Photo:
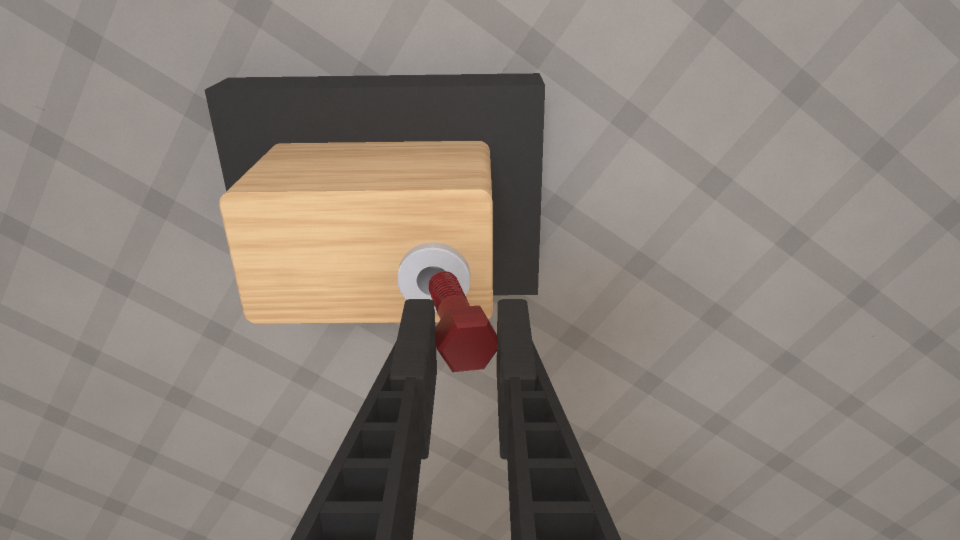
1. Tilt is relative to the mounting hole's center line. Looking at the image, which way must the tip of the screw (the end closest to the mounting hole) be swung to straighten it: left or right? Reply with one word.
right
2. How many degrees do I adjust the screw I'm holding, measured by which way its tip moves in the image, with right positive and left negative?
14°
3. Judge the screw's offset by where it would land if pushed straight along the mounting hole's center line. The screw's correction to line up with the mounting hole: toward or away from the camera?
Away
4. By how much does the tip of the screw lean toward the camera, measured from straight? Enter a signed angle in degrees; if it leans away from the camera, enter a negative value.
-3°
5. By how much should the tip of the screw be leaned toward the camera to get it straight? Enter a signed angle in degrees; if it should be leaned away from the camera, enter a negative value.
3°
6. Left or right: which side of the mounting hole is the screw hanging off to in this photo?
right
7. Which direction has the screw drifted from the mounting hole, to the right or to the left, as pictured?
It has drifted to the right.
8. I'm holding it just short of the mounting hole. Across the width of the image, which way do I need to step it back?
To the left.
